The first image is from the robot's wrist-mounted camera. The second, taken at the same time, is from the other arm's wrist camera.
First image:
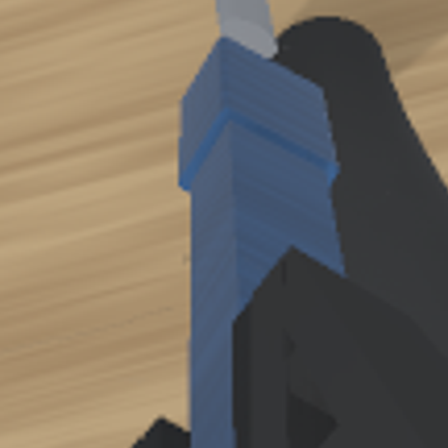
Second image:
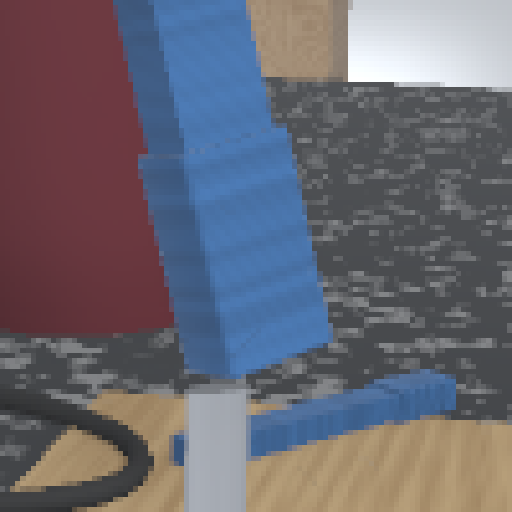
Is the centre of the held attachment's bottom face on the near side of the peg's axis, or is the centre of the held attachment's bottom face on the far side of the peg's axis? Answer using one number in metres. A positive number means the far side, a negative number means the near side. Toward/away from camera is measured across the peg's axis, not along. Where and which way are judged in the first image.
0.0044
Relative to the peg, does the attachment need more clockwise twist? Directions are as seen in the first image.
Yes.
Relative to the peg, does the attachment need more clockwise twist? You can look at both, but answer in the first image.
Yes.
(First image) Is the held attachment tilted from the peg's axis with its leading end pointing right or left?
right
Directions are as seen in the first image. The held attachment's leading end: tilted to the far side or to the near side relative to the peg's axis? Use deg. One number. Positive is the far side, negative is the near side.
14
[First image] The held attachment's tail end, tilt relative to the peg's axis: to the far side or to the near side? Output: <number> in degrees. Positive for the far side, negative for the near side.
-14
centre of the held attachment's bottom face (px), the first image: (251, 96)
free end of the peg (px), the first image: (248, 38)
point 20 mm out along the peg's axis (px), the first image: (269, 154)
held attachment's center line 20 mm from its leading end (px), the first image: (258, 173)
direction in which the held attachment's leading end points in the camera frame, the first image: [-0.02, -0.34, 0.94]
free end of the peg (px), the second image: (217, 387)
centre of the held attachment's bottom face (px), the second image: (260, 357)
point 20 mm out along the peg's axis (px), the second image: (221, 180)
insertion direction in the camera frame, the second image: [-0.02, 0.93, 0.36]
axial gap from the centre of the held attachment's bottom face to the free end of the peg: 0.0036 m
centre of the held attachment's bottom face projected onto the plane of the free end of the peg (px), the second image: (259, 394)
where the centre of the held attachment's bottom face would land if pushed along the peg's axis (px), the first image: (247, 76)
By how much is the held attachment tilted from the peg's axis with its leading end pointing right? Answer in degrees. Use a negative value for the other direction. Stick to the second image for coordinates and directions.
14
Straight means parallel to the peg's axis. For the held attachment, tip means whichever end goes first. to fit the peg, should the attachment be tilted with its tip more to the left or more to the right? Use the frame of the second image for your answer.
left
